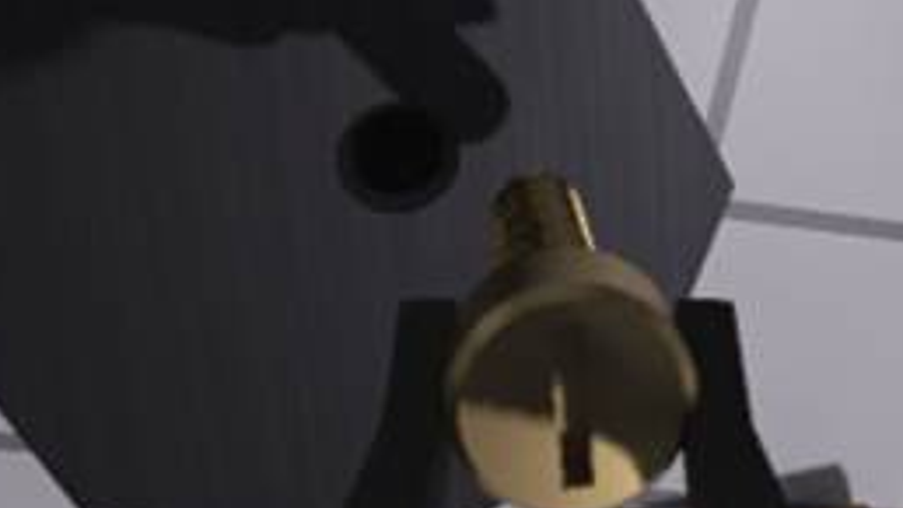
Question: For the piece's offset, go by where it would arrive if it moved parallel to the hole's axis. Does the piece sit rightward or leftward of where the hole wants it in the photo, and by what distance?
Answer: Rightward, 16.6 mm
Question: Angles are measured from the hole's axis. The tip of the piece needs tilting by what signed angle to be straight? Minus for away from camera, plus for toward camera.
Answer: +9.6°
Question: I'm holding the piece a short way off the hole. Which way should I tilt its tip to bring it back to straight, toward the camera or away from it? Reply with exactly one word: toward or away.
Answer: toward
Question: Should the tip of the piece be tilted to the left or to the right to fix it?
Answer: The tip should be tilted to the left.
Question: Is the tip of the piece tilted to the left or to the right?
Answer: The tip is tilted to the right.
